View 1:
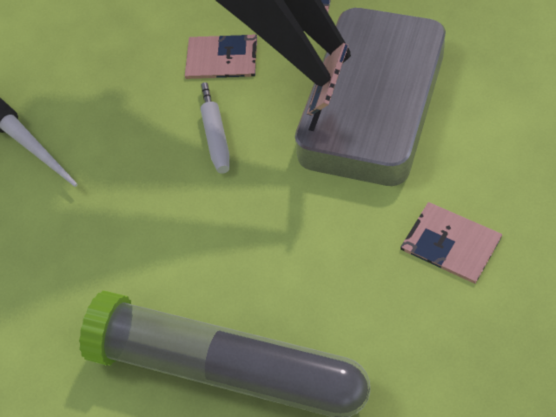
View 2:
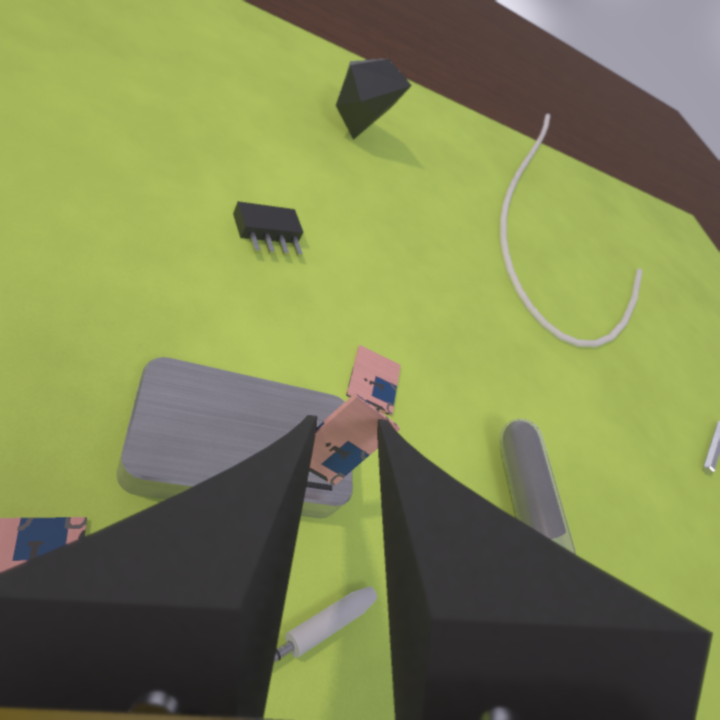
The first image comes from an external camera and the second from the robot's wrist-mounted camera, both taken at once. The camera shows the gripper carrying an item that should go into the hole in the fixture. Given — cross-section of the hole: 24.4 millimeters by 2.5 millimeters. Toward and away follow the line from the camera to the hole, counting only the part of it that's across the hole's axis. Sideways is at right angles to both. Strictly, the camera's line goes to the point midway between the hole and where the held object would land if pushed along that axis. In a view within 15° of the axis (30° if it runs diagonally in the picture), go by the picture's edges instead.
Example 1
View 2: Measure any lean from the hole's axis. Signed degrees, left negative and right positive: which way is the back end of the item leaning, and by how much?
+4°
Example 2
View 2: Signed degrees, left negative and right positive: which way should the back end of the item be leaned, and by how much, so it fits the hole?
-4°
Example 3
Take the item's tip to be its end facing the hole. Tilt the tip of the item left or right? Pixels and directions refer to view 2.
Right
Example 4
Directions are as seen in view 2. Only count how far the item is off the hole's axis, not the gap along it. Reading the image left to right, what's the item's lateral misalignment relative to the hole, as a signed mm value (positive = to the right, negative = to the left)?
-0.8 mm
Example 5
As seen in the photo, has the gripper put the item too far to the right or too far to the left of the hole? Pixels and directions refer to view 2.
It has put it too far to the left.
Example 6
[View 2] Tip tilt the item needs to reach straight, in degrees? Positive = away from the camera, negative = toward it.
+35°
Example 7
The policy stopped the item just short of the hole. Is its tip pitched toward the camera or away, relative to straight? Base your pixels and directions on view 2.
Its tip is pitched toward the camera.
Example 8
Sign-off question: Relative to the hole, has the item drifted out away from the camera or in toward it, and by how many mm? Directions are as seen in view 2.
In toward the camera, 1.2 mm
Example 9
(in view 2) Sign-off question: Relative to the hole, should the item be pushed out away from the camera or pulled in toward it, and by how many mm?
Out away from the camera, 1.2 mm
